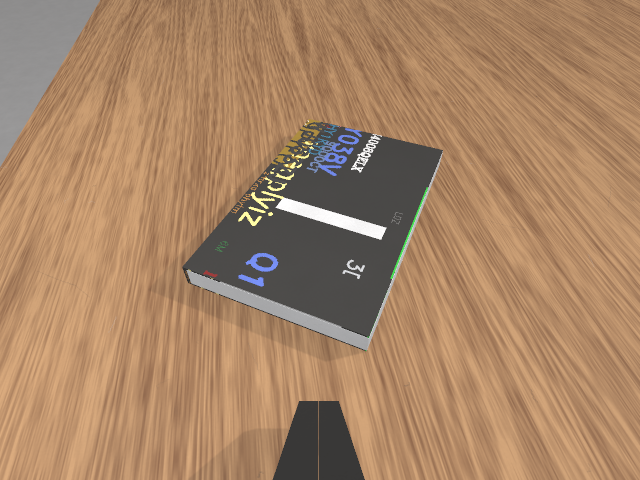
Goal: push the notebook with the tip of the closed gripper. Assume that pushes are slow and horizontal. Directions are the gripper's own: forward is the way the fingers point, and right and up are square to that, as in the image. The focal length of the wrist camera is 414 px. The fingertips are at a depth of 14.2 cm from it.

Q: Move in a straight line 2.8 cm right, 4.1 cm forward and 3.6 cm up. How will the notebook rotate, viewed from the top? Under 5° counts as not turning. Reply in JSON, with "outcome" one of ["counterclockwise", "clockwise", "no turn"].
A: {"outcome": "counterclockwise"}
